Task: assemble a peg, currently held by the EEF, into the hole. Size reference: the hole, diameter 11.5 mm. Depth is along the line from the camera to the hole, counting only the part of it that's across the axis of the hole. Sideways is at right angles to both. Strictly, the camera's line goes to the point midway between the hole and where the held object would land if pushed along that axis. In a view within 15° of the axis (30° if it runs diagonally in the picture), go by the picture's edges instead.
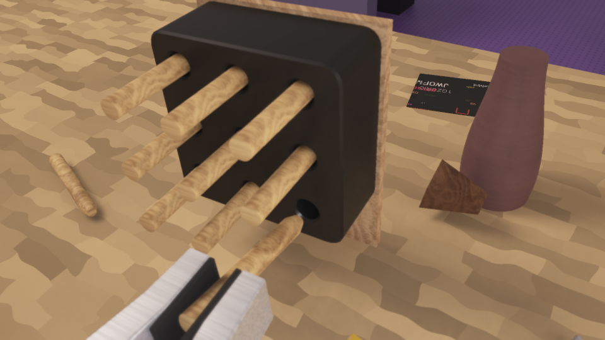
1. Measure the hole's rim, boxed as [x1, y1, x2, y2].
[295, 200, 317, 221]
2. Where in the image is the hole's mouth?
x=306, y=210
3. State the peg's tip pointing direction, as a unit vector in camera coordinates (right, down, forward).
[0.50, -0.40, 0.77]
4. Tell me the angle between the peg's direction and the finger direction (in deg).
13.5
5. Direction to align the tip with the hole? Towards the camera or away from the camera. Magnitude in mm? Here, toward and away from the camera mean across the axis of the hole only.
3.5 mm away
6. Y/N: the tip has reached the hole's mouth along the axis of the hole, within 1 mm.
No
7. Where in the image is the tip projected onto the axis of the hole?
x=295, y=225
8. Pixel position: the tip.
x=297, y=220
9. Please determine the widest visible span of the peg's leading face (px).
13
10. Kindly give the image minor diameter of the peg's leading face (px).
9
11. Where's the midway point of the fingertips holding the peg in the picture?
x=231, y=283
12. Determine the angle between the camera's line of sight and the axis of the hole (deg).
51.0
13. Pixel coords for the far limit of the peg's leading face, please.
x=294, y=224
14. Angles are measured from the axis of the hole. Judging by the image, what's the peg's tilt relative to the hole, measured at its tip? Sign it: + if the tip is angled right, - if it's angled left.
5.2°
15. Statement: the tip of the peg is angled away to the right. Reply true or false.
true
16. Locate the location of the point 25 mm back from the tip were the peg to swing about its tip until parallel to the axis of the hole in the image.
x=266, y=259
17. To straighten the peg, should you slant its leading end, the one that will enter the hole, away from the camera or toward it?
toward
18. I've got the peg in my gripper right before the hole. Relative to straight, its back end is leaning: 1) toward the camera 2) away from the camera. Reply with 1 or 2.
1
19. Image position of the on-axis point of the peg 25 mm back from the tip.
x=265, y=251
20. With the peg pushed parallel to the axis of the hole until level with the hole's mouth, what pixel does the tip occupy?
x=309, y=206
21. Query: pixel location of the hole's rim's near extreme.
x=311, y=204
